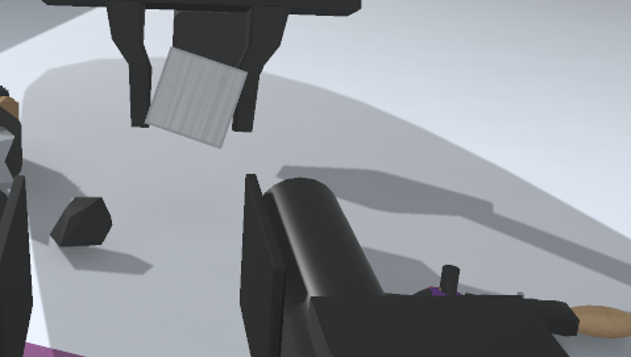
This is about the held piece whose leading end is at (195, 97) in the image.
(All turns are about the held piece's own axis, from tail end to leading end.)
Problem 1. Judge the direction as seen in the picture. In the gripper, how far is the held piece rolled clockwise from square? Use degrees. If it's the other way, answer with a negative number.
16
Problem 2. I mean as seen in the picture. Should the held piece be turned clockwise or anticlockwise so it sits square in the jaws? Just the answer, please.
Anticlockwise
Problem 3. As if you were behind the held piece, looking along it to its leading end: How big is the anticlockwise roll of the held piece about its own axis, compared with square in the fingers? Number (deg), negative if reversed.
16
